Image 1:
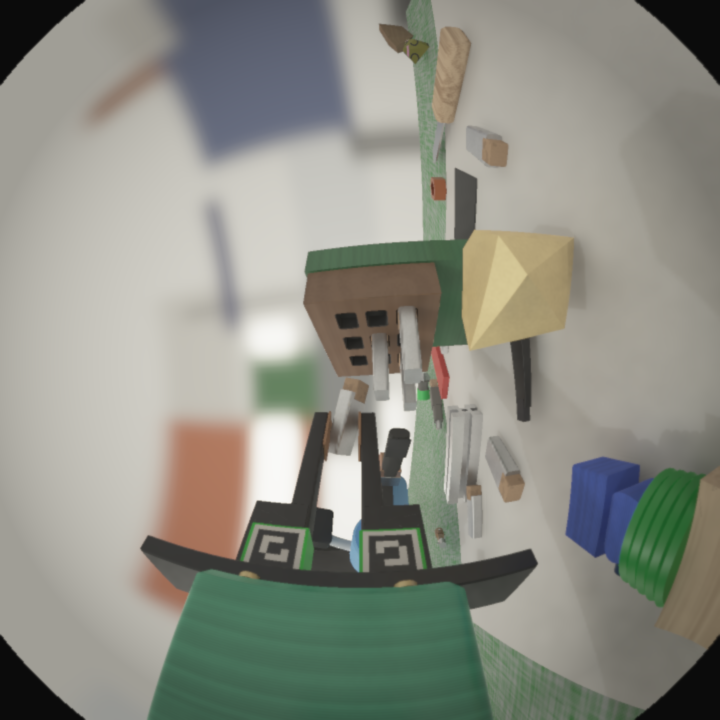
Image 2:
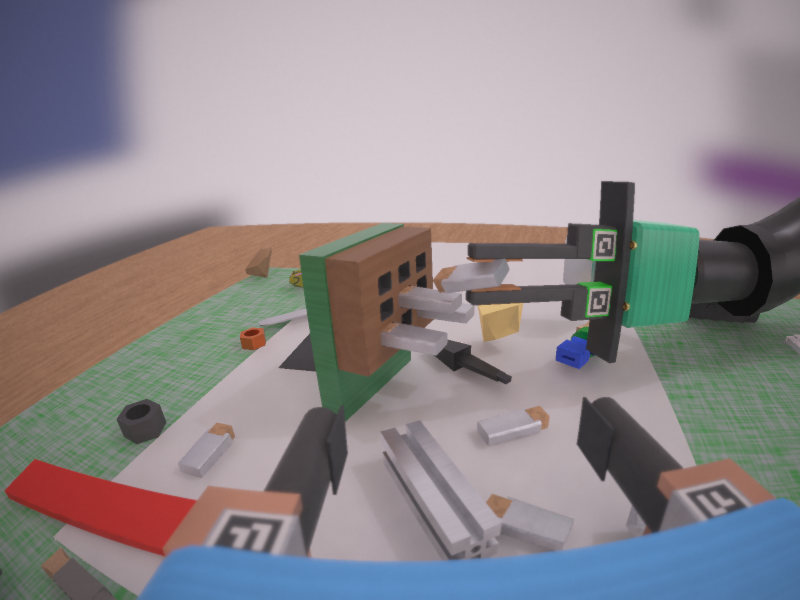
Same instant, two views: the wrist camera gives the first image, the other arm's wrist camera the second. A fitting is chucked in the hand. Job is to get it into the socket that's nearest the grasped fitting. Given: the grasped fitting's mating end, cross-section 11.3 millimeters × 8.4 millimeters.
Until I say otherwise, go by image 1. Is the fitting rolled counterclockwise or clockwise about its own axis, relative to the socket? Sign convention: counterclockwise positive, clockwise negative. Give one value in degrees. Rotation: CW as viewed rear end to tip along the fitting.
+18

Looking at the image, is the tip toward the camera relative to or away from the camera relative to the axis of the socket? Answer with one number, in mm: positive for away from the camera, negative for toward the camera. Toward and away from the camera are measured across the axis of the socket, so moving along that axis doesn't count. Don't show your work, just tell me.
+0.5

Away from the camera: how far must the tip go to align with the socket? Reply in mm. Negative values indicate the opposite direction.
-0.5

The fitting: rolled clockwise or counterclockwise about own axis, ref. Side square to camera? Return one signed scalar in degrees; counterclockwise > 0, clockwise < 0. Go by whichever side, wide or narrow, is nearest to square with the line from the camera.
+31

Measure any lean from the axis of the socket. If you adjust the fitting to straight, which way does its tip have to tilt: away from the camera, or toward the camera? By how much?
Away from the camera, 14 degrees

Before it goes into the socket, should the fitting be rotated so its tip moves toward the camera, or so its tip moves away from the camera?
It should be rotated so its tip moves away from the camera.

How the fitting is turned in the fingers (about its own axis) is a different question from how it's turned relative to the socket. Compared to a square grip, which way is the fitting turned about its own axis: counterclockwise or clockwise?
Counterclockwise

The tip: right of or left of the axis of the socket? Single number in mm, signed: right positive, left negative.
+2.1

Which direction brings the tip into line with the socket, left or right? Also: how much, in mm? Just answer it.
Left, 2.1 mm
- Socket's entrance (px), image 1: [353, 343]
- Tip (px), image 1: [357, 381]
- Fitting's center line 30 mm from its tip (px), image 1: [341, 441]
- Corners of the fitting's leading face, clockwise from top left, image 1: [345, 377], [359, 379], [369, 385], [355, 383]
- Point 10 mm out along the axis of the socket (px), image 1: [353, 360]
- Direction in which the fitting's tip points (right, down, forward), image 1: [0.25, -0.94, 0.24]
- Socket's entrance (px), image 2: [404, 272]
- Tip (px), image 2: [440, 280]
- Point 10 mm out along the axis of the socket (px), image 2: [421, 273]
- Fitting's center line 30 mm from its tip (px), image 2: [490, 273]
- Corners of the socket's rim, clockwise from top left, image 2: [398, 266], [409, 260], [410, 277], [399, 283]
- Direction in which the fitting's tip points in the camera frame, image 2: [-0.72, 0.07, 0.69]
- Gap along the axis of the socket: 21.5 mm
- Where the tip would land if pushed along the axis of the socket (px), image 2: [403, 276]
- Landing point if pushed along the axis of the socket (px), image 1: [357, 343]

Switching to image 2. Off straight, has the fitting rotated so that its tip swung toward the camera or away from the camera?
Away from the camera

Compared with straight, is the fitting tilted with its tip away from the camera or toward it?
It's tilted with its tip away from the camera.
